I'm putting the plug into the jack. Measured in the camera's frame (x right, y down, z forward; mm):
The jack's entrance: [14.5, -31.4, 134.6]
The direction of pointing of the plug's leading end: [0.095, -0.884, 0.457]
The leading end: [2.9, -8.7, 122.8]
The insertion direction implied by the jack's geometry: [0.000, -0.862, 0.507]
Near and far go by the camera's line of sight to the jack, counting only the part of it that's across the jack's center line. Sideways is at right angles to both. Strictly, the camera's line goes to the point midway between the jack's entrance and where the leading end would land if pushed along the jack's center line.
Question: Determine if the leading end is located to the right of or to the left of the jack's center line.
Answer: Left

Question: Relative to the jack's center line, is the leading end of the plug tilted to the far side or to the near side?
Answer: Near side

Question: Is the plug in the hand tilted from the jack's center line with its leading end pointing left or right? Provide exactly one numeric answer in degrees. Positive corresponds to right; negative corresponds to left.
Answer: 5.7

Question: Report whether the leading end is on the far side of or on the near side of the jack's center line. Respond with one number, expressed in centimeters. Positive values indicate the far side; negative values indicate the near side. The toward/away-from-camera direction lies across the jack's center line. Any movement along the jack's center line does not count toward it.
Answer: 0.04
